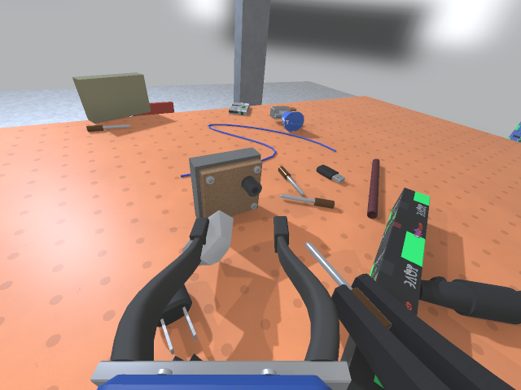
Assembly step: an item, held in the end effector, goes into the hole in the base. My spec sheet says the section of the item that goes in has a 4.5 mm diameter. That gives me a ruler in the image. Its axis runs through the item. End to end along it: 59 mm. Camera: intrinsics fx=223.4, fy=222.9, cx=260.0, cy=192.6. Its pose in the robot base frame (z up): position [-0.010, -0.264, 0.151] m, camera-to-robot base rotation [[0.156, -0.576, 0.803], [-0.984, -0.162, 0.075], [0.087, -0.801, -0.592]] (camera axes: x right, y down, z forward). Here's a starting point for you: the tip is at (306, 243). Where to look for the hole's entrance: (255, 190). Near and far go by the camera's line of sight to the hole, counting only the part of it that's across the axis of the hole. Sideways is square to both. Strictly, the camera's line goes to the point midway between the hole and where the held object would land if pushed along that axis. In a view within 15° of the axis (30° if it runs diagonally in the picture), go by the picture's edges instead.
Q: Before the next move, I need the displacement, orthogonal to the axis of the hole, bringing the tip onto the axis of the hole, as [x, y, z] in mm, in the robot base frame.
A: [-0.5, 0.6, -1.6]
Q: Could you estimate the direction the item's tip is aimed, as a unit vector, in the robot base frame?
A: [0.80, 0.59, -0.04]
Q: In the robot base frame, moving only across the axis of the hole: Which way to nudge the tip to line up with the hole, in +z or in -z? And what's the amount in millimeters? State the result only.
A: -z, 1.6 mm
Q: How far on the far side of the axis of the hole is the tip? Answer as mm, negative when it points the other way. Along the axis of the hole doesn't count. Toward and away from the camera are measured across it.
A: -0.8
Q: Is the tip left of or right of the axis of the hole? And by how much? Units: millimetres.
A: right, 1.6 mm
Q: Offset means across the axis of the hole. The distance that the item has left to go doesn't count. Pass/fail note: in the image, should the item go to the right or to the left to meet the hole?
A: To the left
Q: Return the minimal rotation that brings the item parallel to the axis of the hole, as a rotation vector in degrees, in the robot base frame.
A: [1, -2, 3]
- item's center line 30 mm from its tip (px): (340, 280)
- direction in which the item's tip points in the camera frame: [-0.46, -0.53, 0.71]
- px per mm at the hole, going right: 1.2
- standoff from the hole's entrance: 65.0 mm
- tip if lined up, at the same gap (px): (304, 245)
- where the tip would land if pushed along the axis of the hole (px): (256, 188)
